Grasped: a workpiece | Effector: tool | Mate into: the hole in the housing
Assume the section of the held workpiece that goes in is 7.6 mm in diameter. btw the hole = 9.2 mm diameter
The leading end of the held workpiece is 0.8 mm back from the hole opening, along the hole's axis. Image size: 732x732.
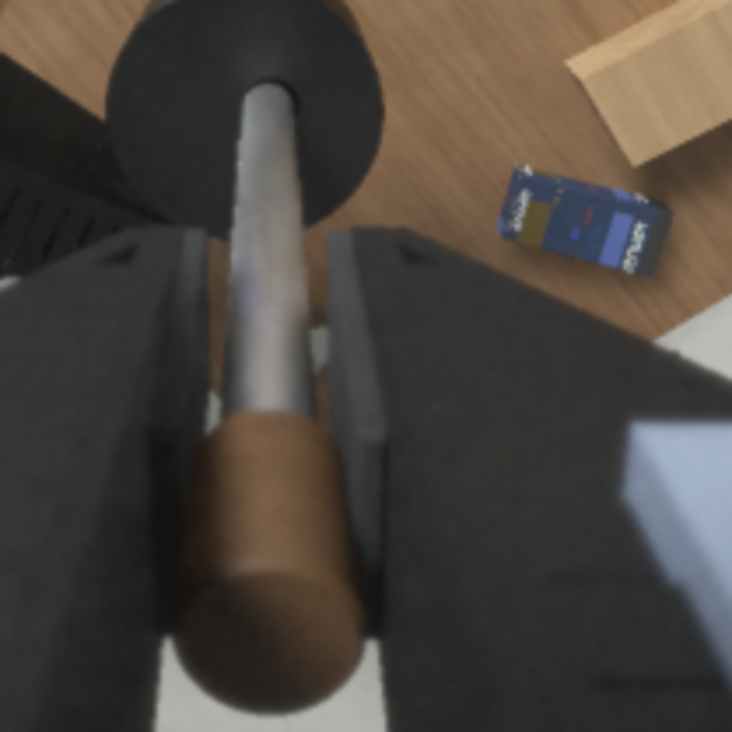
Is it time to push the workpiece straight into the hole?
Yes. It's lined up and straight, so guide it straight in.
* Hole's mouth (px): [270, 106]
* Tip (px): [267, 107]
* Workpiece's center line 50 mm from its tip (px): [268, 322]
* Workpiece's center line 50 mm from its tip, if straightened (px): [268, 321]
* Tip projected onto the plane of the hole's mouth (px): [267, 105]
